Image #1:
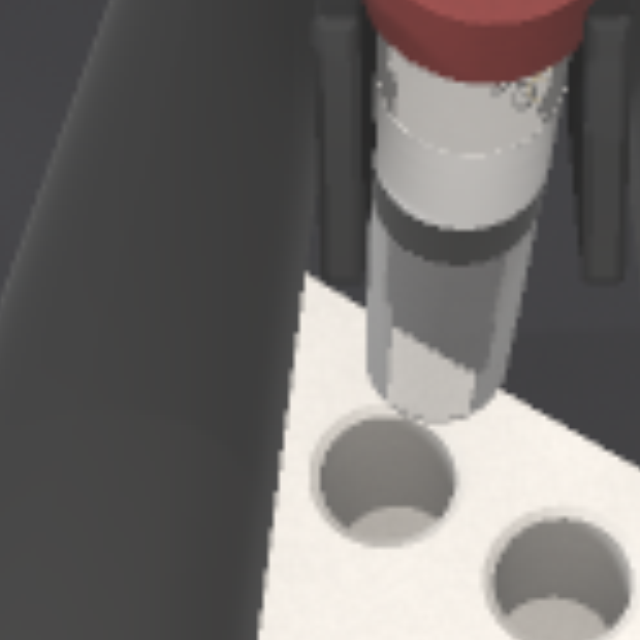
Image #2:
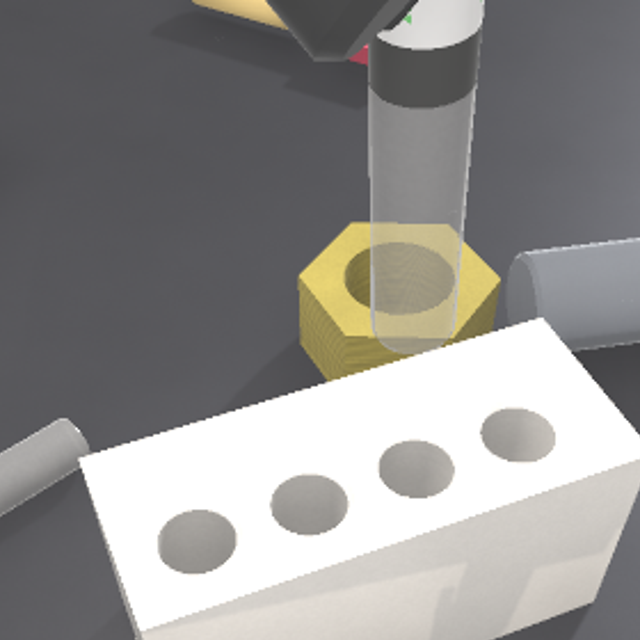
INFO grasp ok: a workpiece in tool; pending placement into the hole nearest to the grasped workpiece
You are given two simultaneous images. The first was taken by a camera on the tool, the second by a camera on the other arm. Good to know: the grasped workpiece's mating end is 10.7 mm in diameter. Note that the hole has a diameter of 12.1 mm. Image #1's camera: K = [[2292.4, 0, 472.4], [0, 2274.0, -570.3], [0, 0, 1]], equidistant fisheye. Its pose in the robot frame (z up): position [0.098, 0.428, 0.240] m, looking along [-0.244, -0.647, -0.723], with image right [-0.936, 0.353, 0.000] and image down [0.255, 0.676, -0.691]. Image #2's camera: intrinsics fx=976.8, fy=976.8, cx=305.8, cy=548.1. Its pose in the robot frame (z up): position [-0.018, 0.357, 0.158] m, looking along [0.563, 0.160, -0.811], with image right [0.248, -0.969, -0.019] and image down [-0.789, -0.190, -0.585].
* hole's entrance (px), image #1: (387, 474)
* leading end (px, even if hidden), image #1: (435, 361)
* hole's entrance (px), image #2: (416, 464)
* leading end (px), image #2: (412, 327)
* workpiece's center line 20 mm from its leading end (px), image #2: (417, 194)
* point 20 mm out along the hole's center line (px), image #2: (426, 371)
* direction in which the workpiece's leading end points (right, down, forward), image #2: [0.06, 0.55, 0.83]
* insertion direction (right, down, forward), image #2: [0.02, 0.58, 0.81]
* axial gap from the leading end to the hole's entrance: 31.2 mm
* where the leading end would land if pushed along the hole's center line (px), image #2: (398, 482)
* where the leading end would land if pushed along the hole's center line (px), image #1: (440, 479)
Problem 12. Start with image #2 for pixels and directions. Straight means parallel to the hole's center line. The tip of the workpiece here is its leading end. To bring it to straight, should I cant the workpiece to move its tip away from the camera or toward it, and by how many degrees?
Tip toward the camera, 2.4°
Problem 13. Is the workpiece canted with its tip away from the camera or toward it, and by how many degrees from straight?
Tip away from the camera, 2.4°
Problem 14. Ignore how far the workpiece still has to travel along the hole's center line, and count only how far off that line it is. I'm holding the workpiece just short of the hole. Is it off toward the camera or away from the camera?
It's off toward the camera.
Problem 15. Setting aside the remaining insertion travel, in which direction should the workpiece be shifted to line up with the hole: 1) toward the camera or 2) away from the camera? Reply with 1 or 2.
2
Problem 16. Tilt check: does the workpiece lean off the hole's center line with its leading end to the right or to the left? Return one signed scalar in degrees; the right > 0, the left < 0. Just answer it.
+2.1
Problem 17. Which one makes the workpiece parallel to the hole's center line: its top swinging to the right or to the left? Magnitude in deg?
2.1 deg right
